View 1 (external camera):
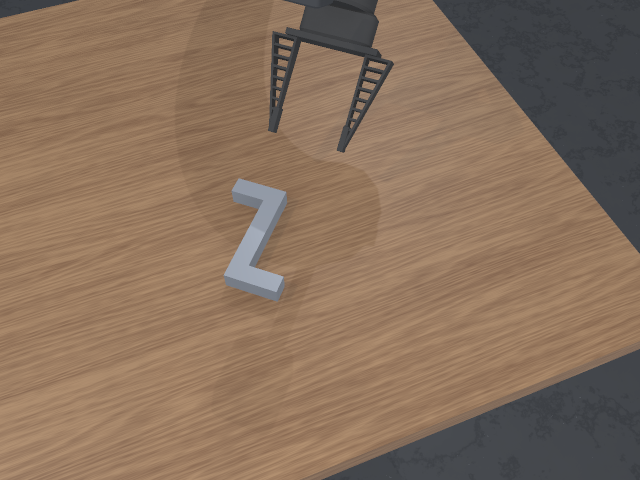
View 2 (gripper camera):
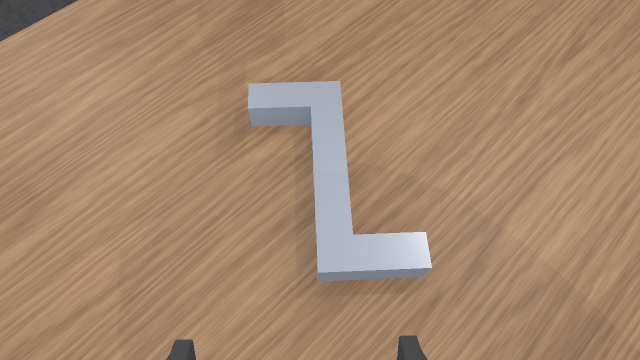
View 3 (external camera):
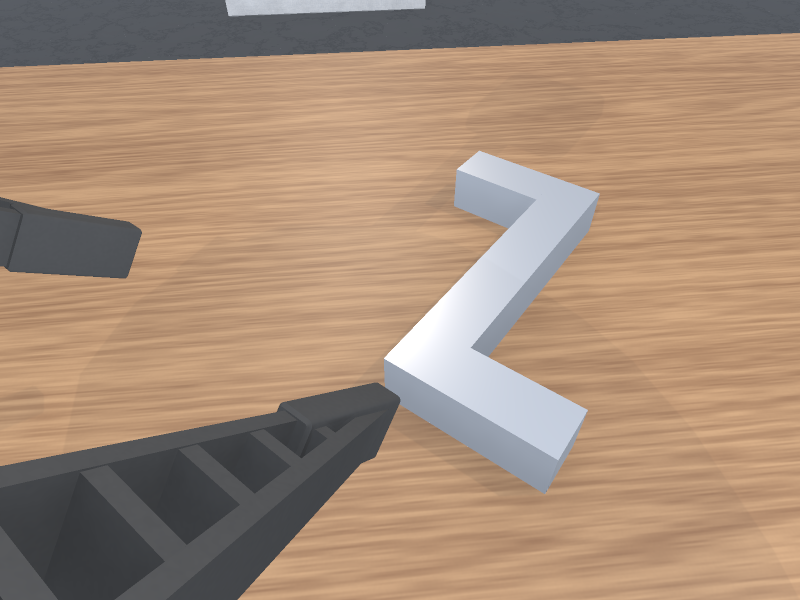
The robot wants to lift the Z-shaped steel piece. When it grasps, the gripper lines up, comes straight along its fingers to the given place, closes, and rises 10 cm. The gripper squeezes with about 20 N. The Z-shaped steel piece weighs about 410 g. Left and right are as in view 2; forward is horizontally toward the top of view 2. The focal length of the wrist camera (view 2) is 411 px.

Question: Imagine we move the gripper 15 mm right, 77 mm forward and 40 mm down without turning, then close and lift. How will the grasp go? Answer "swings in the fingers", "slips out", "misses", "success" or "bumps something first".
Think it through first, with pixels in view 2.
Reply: Open fingertips: (268, 188) and (400, 187)
Their height above the table: 17 mm
Way in: clear.
The fingers overlap it by 6 mm from their tips.
Width at the pads: 16 mm
Once gripped, the pads press on it head-on.
Weight: about 410 g
Center of mass: (329, 173)
The pads can hold that.
Answer: success

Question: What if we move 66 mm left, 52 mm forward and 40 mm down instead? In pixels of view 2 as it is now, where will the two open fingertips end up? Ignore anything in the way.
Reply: (90, 236) and (231, 234)

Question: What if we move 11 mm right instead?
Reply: (228, 352) and (430, 348)

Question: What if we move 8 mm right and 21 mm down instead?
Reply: (233, 356) and (410, 353)
